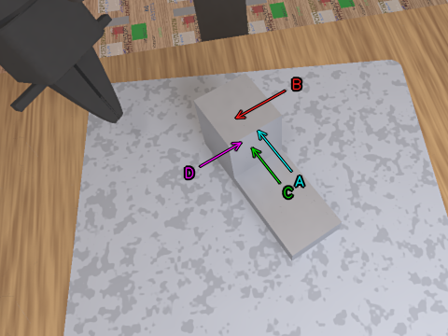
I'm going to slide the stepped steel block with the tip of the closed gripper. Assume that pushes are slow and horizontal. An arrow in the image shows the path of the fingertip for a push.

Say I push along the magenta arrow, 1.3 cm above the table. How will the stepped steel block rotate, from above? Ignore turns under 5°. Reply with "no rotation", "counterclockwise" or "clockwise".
clockwise
